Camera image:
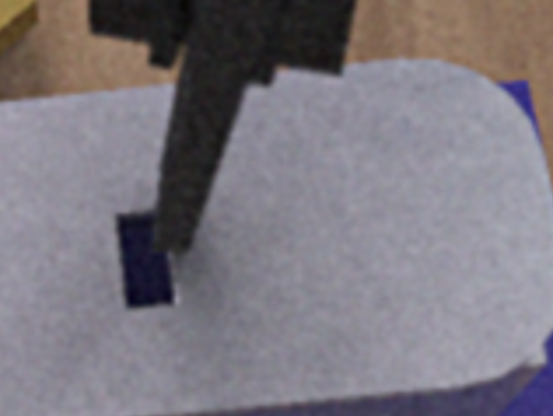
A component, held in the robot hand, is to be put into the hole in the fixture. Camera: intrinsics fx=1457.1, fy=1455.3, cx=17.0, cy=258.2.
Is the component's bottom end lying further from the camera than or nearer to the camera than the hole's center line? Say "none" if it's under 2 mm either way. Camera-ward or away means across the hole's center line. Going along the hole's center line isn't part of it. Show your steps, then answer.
Tip at (173,210), hole at (145,257)
Gap along the axis ≈ 0.8 mm
Pushed straight in, it lands at (173,212)
Its miss has a component of 45.5 px further from the camera
Scale that way ≈ 8.92 px/mm
Offset = 45.5 / 8.92 = 5.1 mm
Final answer: Further

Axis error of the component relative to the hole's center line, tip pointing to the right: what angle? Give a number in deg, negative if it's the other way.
-3

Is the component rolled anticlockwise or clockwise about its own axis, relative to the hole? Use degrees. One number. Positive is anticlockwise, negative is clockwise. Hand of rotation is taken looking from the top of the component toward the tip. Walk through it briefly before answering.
Across its tip, its midline runs from (160,208) to (186,211)
Matched to the hole, that would run from (160,211) to (186,208)
So it's rolled about 11° clockwise
Final answer: -11

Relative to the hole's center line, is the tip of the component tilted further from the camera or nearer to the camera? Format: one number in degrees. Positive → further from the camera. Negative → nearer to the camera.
7

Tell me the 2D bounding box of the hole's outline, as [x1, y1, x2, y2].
[116, 207, 176, 309]

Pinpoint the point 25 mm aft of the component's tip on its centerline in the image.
(192,140)

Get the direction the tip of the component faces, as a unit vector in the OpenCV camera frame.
[0.04, 0.21, 0.98]

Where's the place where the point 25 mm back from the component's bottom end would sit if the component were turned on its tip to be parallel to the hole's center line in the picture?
(177,106)

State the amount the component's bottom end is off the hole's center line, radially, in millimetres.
5.8
